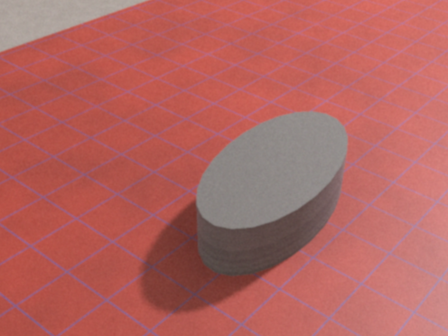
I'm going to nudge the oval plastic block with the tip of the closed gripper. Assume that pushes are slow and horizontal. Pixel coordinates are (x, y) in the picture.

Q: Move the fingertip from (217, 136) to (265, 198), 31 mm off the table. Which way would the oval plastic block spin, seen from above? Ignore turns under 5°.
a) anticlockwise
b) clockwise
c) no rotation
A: a
